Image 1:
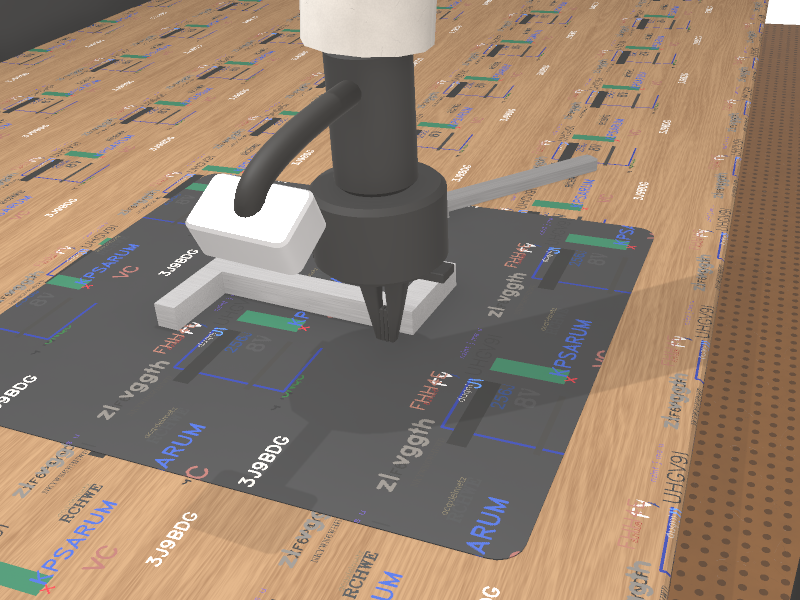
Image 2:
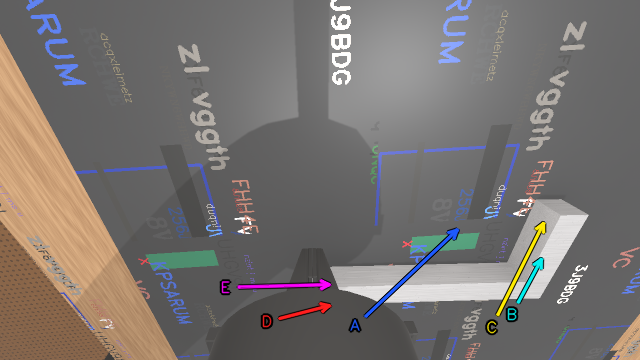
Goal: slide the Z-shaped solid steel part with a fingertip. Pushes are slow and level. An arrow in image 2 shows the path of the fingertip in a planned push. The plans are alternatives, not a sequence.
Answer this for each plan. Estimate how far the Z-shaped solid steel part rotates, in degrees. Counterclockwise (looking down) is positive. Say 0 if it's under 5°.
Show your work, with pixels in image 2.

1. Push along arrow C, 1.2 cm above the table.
Center of mass: (421, 282)
Path: (497, 314) to (543, 223)
Looking along the push, its line passes 6.3 cm right of the center of mass.
Pushing on the right turns it counterclockwise.
Answer: 30

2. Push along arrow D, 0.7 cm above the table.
Center of mass: (421, 282)
Path: (279, 318) to (329, 305)
Looking along the push, its line passes 0.1 cm right of the center of mass.
That leaves almost no lever to turn it.
Answer: 0

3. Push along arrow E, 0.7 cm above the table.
Center of mass: (421, 282)
Path: (239, 287) to (329, 284)
Looking along the push, its line passes 0.1 cm right of the center of mass.
That leaves almost no lever to turn it.
Answer: 0
